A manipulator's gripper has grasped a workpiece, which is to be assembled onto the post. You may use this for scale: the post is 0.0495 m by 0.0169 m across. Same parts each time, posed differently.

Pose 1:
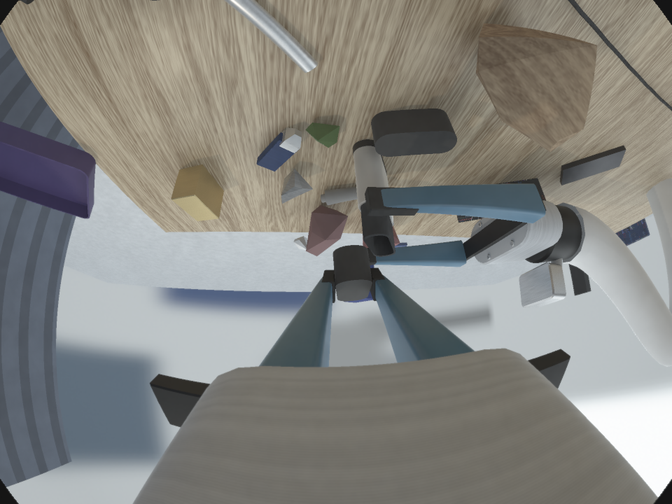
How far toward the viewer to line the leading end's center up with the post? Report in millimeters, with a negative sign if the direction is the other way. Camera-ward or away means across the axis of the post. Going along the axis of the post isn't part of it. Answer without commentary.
+4.7

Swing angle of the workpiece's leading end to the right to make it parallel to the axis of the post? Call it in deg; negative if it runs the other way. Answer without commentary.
+3.2

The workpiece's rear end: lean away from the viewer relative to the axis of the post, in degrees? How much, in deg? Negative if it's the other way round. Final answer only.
-5.1

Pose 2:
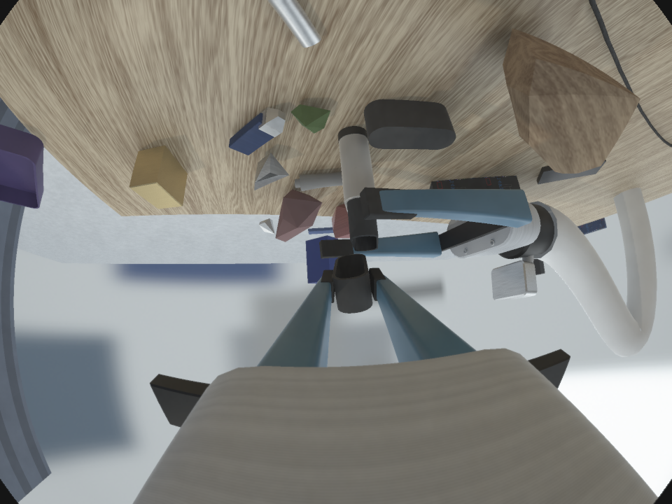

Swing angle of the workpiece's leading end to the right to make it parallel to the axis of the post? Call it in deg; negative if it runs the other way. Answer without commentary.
+3.2

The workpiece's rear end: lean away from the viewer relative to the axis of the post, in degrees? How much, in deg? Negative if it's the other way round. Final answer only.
+24.8

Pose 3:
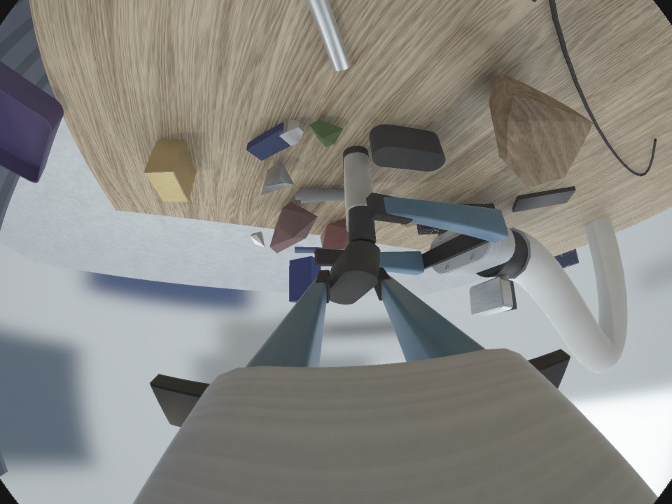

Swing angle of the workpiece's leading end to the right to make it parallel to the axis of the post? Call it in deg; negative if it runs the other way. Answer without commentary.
-9.8

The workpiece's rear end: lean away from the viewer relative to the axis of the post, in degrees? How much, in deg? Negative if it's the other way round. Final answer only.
-17.4

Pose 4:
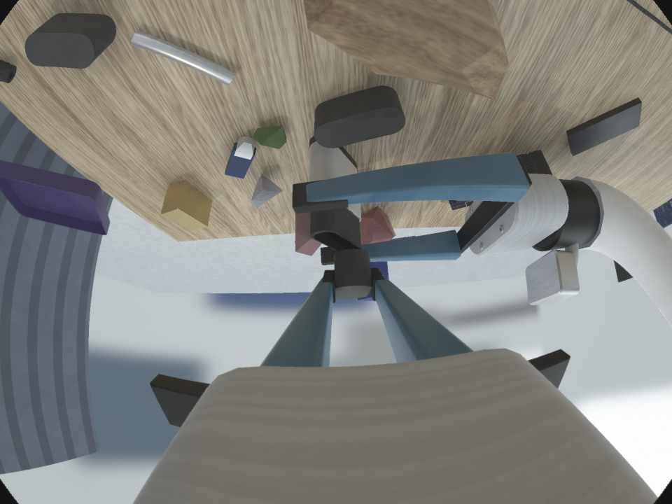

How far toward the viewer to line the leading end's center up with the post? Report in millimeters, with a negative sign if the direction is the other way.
+14.9

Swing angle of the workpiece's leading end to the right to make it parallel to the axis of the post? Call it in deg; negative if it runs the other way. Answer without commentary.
0.0

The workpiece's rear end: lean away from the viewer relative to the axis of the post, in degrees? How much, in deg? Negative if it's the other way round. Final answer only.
+0.1

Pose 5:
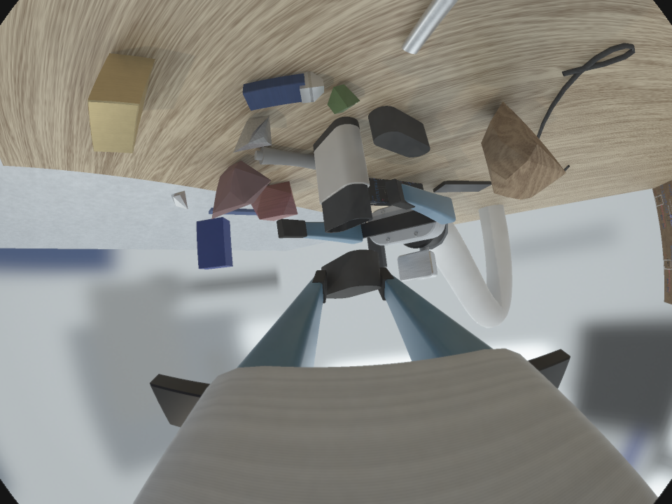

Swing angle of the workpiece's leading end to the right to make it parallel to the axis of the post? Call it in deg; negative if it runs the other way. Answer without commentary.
-4.0

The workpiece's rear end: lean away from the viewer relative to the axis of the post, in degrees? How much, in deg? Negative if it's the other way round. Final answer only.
-13.6

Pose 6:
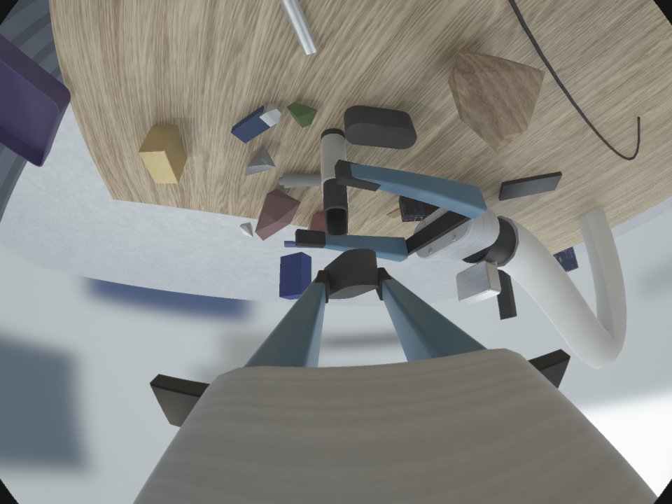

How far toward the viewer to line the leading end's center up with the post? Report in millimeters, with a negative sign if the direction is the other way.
+0.5

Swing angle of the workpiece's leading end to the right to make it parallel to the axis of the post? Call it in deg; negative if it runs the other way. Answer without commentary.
+1.0

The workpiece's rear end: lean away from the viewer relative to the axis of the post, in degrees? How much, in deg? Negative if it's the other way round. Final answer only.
+2.2

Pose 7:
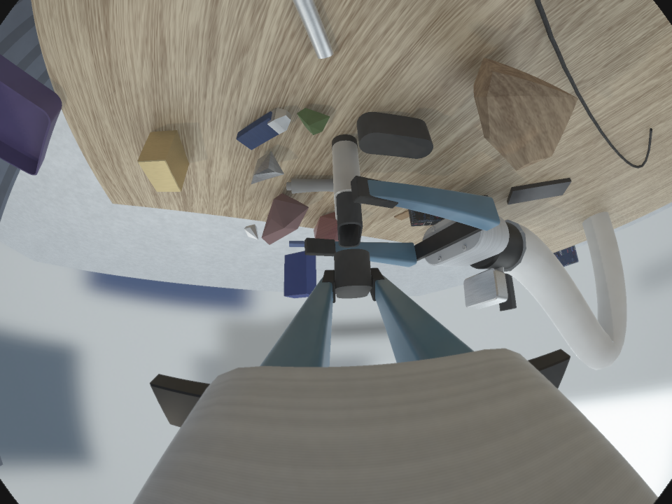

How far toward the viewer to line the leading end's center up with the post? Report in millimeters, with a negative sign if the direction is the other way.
0.0

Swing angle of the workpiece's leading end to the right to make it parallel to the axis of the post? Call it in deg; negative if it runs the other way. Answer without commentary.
0.0

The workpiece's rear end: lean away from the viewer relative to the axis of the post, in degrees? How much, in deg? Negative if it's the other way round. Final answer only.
0.0

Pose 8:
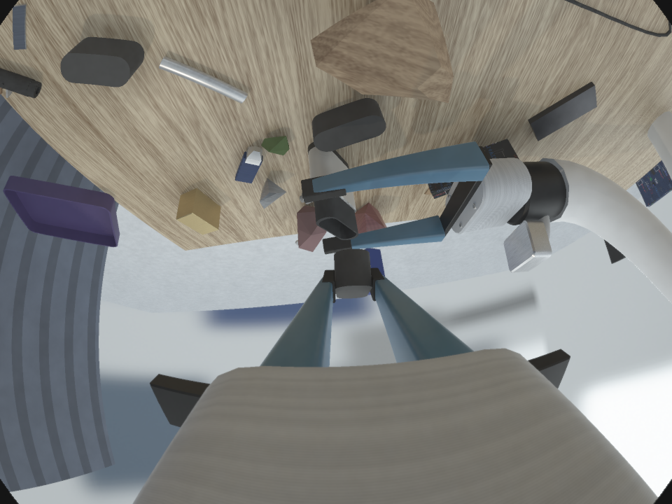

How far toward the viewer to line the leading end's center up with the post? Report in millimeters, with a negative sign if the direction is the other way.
-11.0

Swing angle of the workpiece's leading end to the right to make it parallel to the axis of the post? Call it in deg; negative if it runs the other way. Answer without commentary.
-4.8

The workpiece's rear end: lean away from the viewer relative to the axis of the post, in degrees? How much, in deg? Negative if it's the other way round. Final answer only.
+1.8
